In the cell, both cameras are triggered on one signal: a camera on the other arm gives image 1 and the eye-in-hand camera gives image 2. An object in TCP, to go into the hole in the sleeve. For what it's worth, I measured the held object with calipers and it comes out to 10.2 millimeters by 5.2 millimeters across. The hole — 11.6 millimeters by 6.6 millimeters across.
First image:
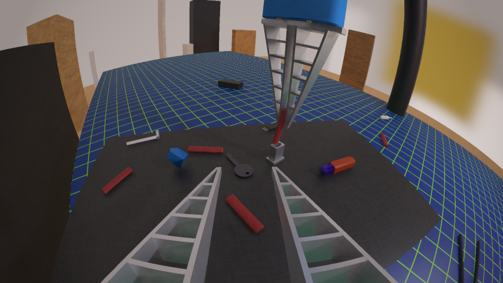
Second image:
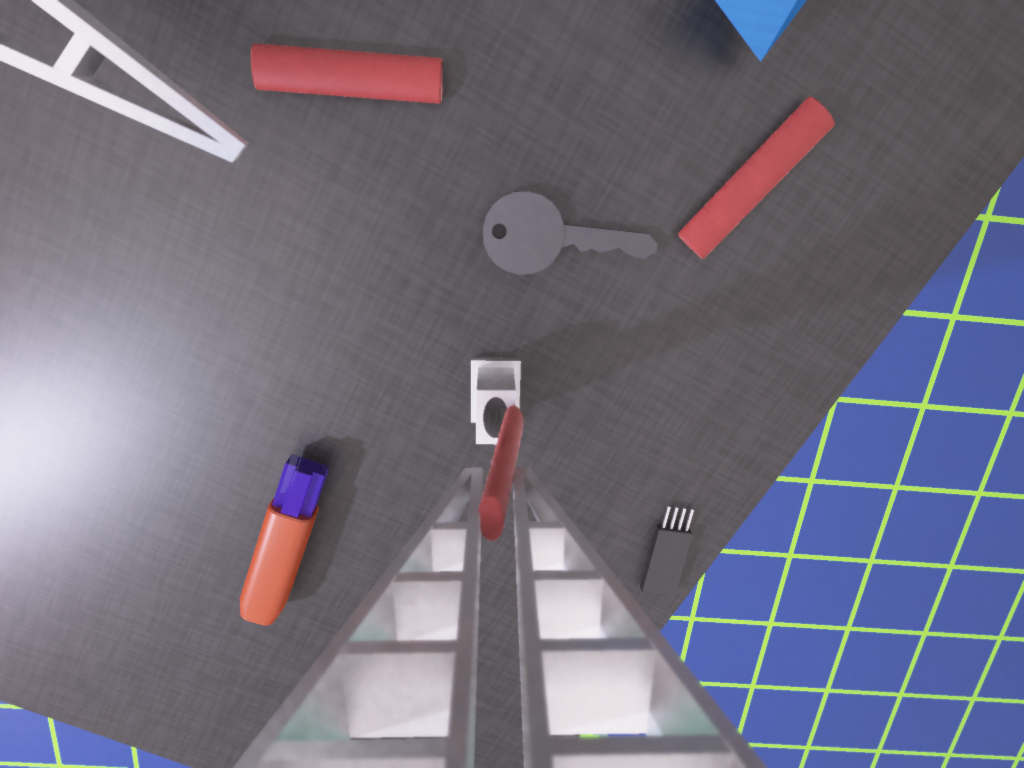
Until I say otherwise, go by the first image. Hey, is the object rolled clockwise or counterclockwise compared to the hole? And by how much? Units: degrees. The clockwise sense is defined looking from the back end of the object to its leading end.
Counterclockwise, 1°

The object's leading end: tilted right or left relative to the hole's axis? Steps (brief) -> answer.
Leading end at (275,142)
30 mm back along its center line: (281,121)
If it were straight, that would be at (278,120)
The difference has a component of 3.3 px right
At about 0.9 px/mm, that's 3.3 / 0.9 = 3.7 mm
Its back end leans asin(3.7 / 30) = 7° that way, so its leading end points left
Answer: Left

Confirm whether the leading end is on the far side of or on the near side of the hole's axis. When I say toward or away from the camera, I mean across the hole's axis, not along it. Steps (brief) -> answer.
The first image: leading end at (275,142), hole at (277,144)
The second image: leading end at (513,422), hole at (495,417)
Let g be the gap along the axis, d the offset away from the first image's camera, and s the offset to the right in the first image
s ≈ -3.1 mm
In the first image it looks 2.4 mm out along the axis: 0.83 g + 0.55 d = 2.4
In the second image it looks 4.7 mm across the axis (right is positive): 0.58 d - 0.81 s = 4.7
Solving: g = 0.4 mm, d = 3.8 mm
Answer: Far side

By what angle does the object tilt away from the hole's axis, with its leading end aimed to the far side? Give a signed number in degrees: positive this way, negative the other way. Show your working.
If it were straight, the object would be seen about 57° from end-on
It's seen about 55° from end-on
Its back end leans 57 - 55 = 2° to the near side, so its leading end points to the far side
Answer: 2
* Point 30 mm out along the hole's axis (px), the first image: (281,122)
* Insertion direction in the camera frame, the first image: [-0.06, 0.83, 0.56]
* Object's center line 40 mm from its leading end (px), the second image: (494,504)
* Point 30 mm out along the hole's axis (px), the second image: (495,470)
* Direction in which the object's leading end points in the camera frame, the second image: [0.10, -0.36, 0.93]
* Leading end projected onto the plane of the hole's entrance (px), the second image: (513,421)
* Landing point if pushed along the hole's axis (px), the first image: (275,142)

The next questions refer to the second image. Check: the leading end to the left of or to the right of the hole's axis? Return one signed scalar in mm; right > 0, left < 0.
4.6

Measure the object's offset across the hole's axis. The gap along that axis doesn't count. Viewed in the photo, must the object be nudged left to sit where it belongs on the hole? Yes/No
Yes
